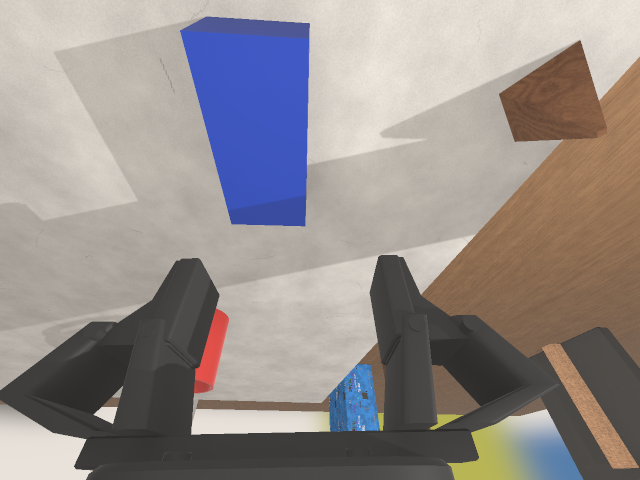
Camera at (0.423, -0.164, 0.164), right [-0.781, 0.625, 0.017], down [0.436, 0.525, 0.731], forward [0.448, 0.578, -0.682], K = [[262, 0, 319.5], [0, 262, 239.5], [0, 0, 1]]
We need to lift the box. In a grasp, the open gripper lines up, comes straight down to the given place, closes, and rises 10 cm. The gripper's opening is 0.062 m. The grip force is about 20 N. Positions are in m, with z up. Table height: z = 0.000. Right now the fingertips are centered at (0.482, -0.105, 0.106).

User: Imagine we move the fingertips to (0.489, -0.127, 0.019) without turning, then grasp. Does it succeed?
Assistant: Yes.

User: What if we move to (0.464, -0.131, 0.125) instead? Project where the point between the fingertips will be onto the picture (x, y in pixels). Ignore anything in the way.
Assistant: (270, 265)

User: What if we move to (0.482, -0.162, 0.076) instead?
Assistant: (181, 126)

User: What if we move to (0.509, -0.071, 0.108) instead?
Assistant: (299, 329)

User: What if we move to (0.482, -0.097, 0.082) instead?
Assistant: (306, 240)
